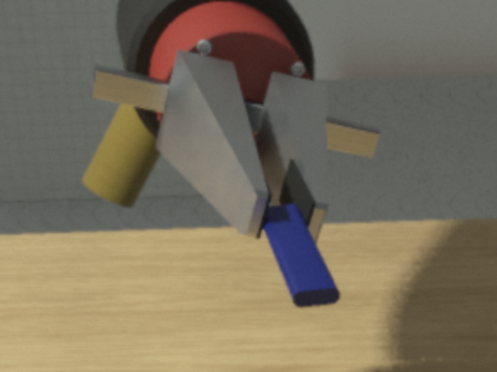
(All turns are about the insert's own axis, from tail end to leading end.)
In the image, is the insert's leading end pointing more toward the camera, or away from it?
Toward
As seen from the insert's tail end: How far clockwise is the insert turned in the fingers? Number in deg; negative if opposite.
17.3
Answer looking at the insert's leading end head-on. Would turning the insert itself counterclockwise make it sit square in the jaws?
No
